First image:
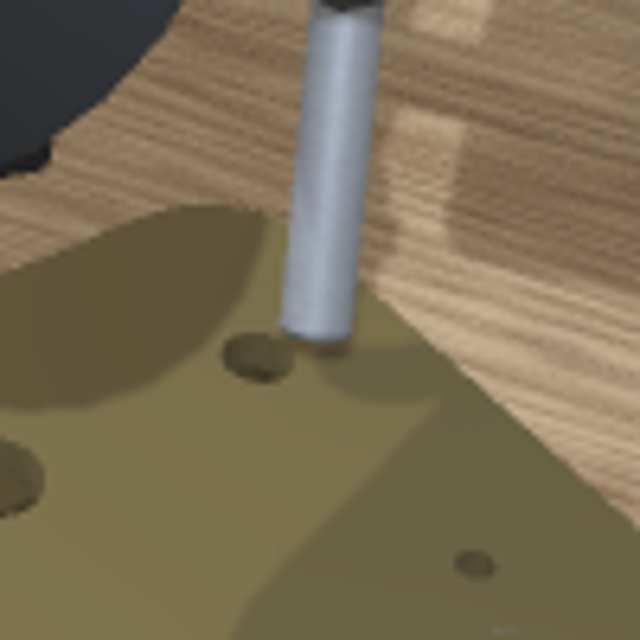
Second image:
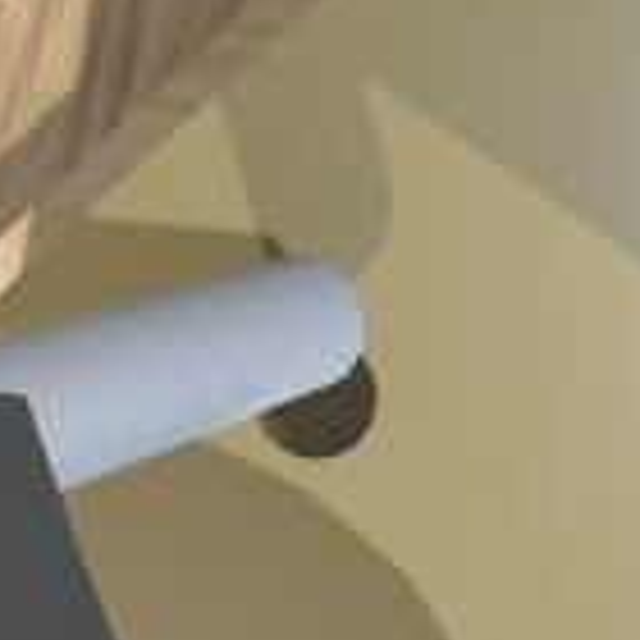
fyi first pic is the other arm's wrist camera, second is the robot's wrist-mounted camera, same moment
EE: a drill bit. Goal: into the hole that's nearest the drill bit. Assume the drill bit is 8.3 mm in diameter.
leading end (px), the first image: (315, 335)
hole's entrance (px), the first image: (258, 357)
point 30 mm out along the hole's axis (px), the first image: (286, 155)
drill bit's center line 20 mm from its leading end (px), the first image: (331, 163)
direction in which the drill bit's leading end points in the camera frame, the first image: [-0.08, 0.99, 0.10]
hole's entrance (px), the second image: (314, 396)
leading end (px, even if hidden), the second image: (313, 319)
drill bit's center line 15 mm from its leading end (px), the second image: (183, 363)
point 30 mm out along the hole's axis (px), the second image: (303, 536)
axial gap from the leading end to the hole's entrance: 4.4 mm
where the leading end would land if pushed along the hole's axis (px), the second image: (313, 306)
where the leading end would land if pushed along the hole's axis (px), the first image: (310, 363)
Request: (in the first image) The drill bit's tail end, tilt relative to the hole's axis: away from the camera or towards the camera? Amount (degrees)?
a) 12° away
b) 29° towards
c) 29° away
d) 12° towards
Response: c
